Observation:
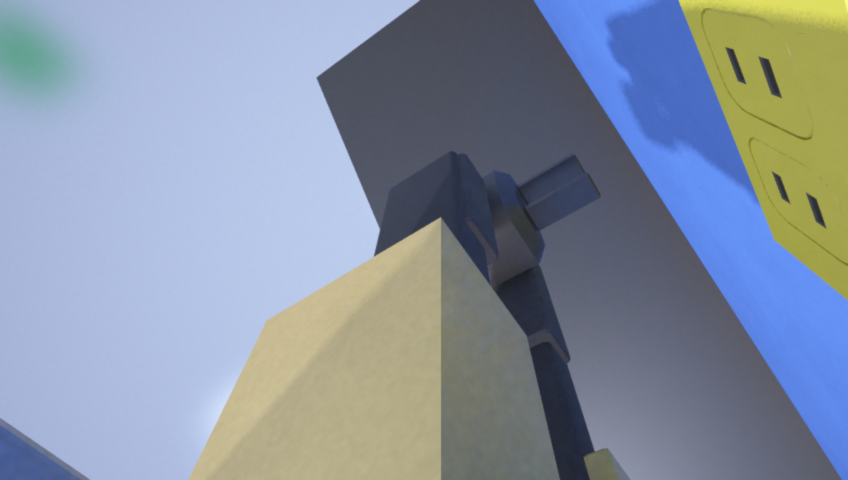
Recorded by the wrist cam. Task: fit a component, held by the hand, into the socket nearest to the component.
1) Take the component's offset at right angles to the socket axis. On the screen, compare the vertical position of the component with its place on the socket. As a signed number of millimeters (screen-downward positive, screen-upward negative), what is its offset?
+2 mm

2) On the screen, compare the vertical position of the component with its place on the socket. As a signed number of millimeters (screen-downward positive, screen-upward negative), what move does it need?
-2 mm

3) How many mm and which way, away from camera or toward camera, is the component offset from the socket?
4 mm away from the camera.
